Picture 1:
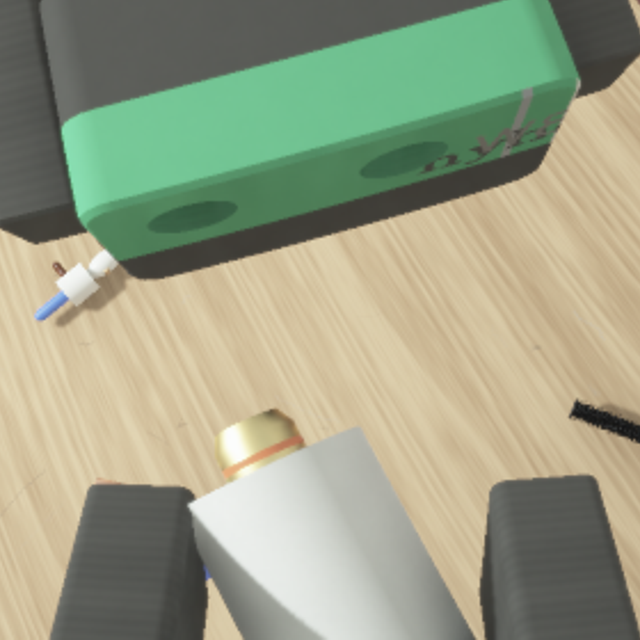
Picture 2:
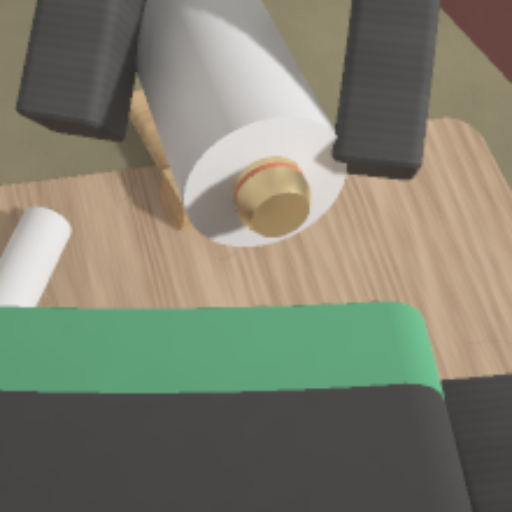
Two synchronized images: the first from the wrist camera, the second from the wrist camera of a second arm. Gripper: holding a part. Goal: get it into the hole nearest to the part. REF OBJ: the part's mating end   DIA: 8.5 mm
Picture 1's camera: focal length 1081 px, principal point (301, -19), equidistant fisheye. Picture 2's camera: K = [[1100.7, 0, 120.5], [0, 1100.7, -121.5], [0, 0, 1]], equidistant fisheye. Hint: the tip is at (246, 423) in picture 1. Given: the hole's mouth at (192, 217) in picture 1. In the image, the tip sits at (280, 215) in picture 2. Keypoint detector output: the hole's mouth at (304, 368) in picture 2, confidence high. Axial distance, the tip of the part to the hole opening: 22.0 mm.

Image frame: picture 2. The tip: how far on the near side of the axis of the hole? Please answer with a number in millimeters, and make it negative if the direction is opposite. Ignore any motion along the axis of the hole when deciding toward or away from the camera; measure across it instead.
0
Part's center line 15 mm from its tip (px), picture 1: (315, 557)
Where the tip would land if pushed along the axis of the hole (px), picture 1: (194, 216)
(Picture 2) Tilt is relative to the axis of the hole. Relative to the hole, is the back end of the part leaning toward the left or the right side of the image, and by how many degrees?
Toward the left side, 11 degrees
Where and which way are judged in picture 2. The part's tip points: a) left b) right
b
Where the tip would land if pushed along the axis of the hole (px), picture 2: (302, 367)
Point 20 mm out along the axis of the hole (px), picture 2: (284, 228)
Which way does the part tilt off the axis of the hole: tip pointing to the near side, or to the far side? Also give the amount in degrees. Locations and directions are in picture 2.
Far side, 2 deg
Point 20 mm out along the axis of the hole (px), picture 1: (239, 404)
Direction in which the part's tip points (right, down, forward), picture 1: [-0.45, -0.78, 0.43]
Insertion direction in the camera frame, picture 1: [-0.26, -0.85, 0.45]
